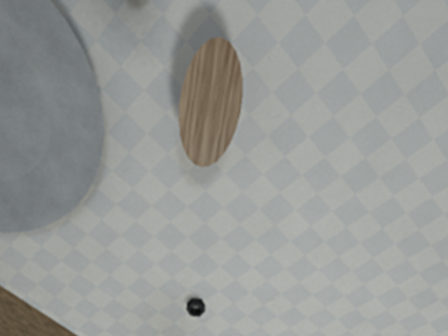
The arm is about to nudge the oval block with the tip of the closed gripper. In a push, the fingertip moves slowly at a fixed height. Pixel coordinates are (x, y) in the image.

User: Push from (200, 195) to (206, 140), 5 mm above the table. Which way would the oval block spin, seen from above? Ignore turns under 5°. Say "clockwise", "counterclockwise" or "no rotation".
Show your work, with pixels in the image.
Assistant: In the image, it goes mostly up.
The center of mass is at (210, 104).
The push's line passes through the center of mass.
Pushing up, through the center of mass, slides it with almost no turn.
Answer: no rotation
